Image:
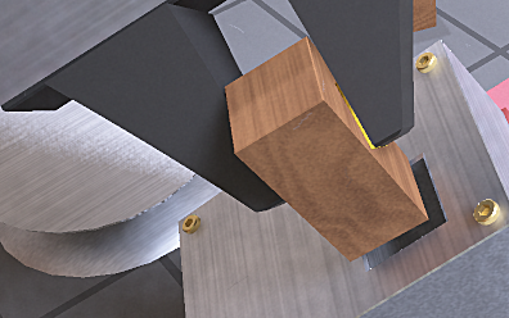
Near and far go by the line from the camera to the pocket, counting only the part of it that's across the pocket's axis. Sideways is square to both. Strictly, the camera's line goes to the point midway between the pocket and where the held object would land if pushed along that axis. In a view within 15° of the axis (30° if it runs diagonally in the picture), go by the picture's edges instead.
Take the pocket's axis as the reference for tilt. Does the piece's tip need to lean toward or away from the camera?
It needs to lean toward the camera.

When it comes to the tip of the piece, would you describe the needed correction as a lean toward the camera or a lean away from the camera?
Toward

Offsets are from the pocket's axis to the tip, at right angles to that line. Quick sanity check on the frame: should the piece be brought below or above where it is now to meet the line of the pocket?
Above

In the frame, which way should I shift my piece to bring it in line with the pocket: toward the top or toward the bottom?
top

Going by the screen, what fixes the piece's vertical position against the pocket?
Bring it higher

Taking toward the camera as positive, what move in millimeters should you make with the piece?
0.8 mm

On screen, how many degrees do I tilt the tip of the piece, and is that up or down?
5°, up
